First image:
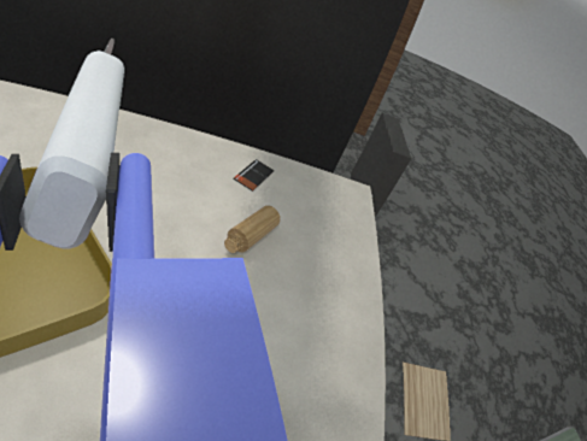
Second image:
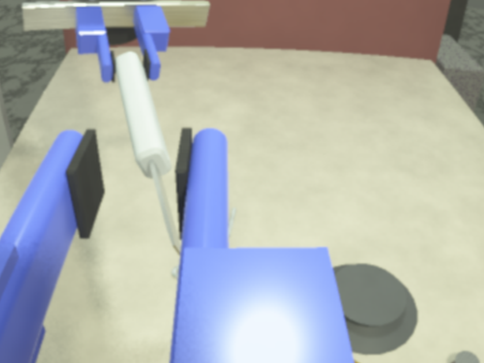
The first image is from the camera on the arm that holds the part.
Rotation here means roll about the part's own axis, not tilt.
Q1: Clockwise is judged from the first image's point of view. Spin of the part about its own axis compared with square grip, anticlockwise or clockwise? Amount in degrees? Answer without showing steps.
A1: clockwise, 26°

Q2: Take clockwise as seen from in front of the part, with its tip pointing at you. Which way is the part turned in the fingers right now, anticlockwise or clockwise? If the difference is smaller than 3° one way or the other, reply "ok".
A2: anticlockwise

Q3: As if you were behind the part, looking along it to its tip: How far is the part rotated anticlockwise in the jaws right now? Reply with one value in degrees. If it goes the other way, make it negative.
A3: -26

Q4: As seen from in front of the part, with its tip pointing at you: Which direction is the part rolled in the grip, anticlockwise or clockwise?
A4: anticlockwise
